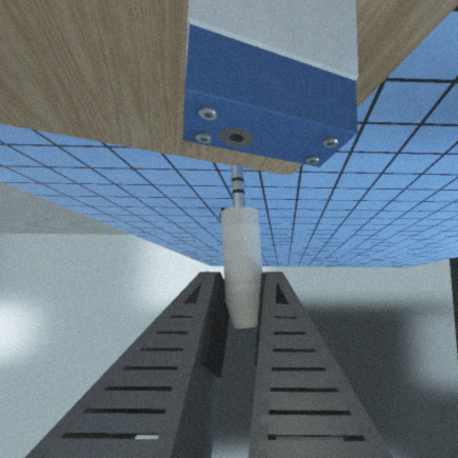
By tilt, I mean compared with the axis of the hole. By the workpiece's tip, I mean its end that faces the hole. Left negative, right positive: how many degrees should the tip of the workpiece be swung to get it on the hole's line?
5°
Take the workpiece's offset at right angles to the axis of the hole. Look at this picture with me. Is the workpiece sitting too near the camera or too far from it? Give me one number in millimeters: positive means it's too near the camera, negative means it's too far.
-2 mm
